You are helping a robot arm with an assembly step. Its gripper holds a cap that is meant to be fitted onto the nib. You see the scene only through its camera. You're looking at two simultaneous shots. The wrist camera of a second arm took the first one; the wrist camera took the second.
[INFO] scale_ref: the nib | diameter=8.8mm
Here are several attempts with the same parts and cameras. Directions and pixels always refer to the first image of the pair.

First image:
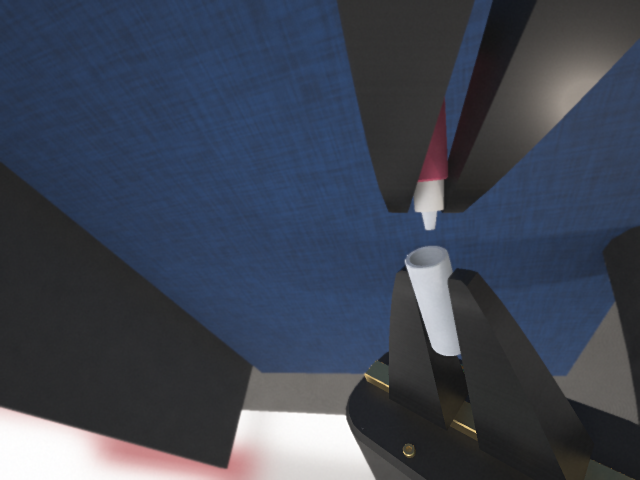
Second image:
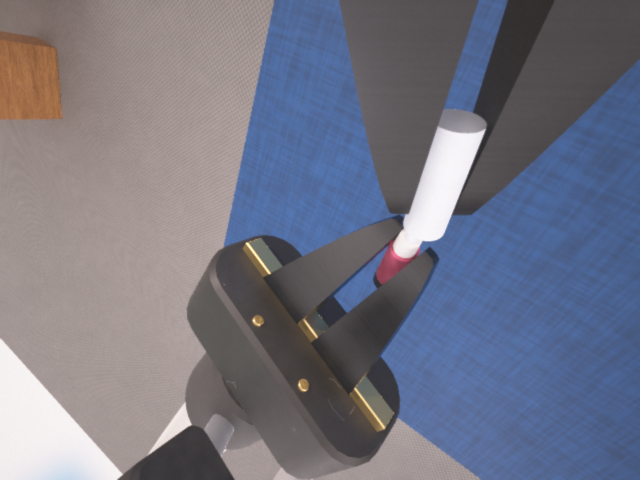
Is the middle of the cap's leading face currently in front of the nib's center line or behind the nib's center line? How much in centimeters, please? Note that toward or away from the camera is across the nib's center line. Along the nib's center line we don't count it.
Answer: In front, 0.23 cm
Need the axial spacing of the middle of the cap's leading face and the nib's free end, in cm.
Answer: 0.77 cm

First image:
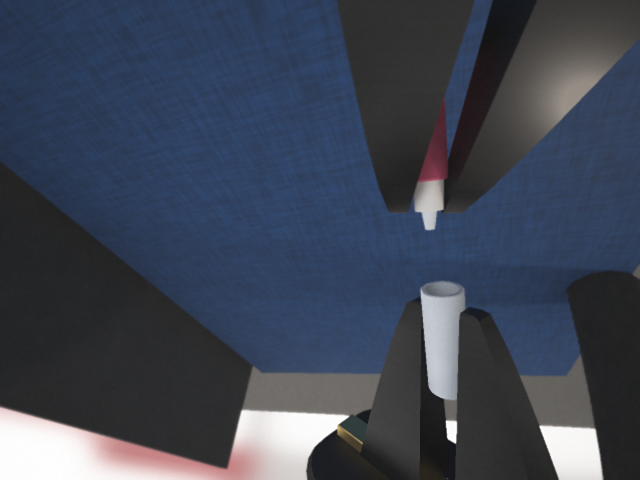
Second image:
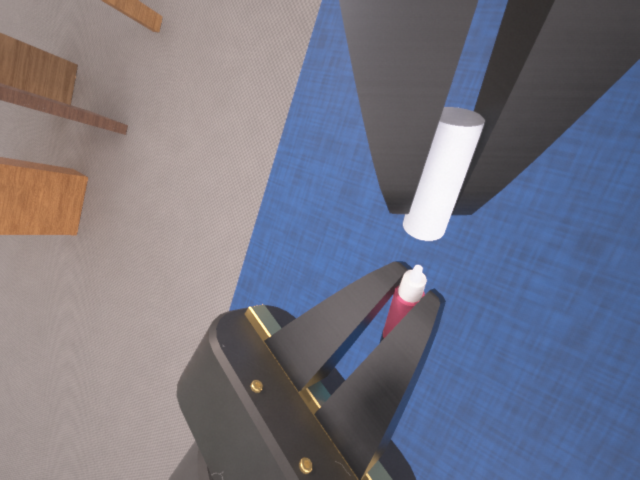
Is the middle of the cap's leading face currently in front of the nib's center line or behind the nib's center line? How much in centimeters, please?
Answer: In front, 0.09 cm
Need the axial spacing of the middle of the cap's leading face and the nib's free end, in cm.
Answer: 1.82 cm

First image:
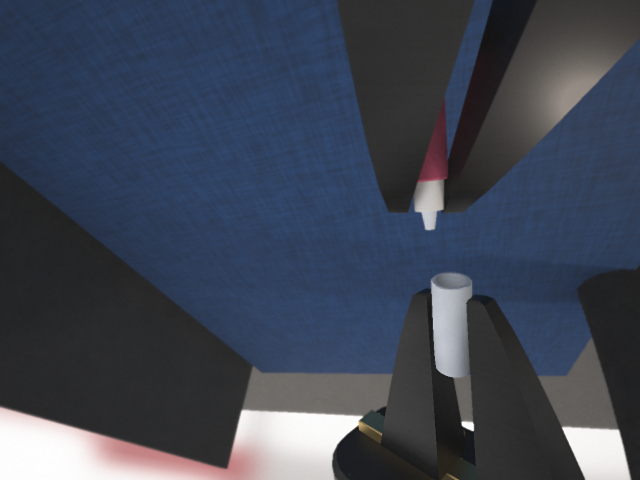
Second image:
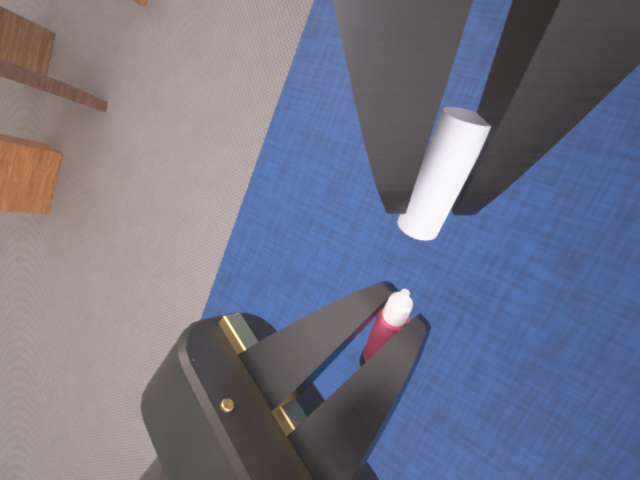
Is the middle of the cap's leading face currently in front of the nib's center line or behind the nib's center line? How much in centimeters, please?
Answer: Behind, 0.91 cm
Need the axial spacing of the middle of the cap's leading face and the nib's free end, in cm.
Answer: 1.90 cm

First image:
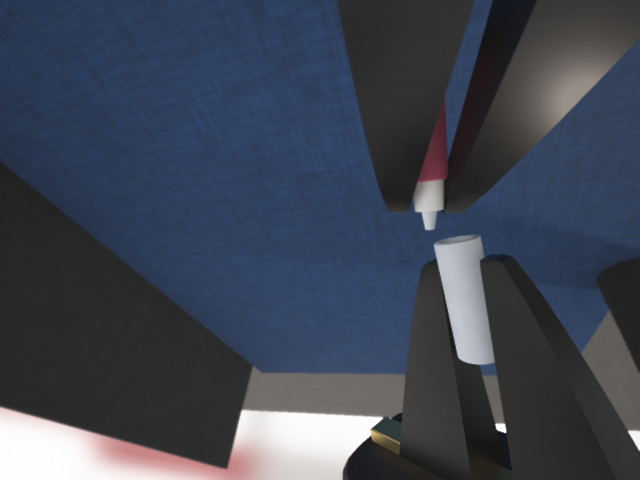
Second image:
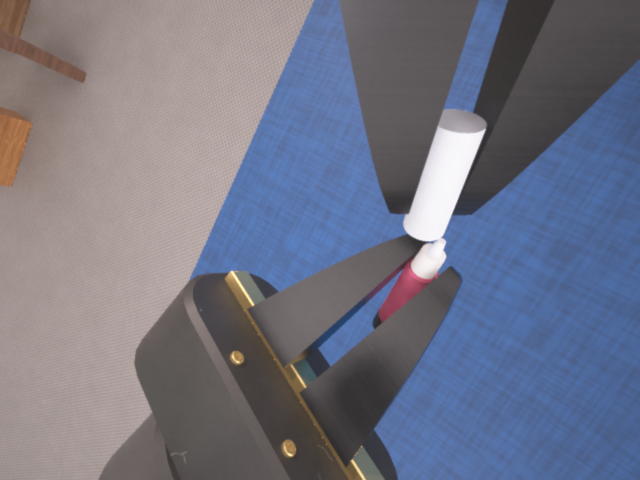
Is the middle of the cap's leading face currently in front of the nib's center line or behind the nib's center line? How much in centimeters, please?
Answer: In front, 0.21 cm
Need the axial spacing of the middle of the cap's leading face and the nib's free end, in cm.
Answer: 0.30 cm
